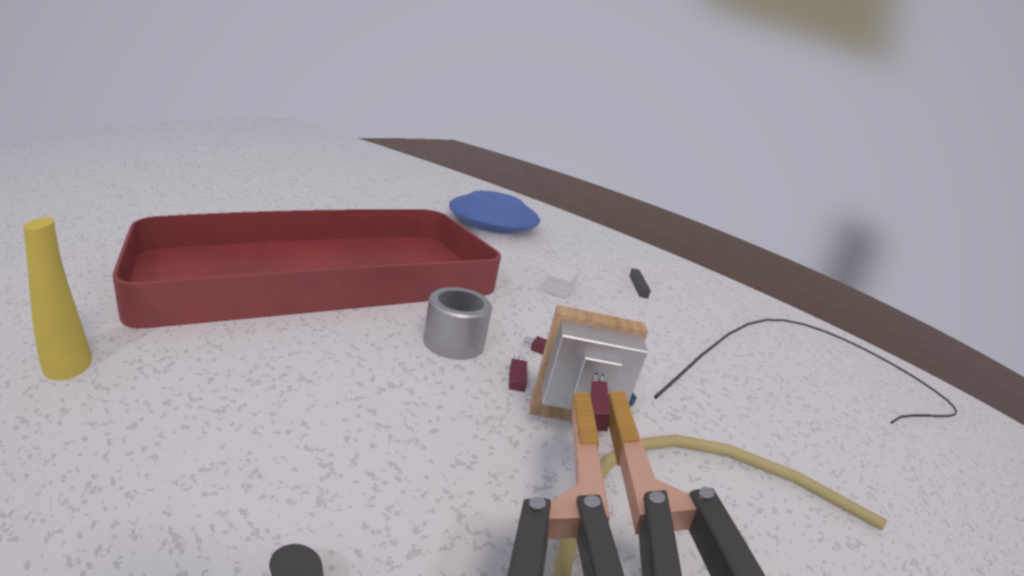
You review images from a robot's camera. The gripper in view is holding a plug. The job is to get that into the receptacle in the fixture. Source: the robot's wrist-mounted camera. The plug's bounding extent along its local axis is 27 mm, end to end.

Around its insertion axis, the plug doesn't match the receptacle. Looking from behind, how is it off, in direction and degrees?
Counter-clockwise by 12°
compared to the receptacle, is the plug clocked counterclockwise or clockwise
counterclockwise
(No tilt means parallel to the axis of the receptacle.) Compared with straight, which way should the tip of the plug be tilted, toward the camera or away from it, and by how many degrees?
Toward the camera, 2°
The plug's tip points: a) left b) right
b
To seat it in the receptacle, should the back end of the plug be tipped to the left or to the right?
right
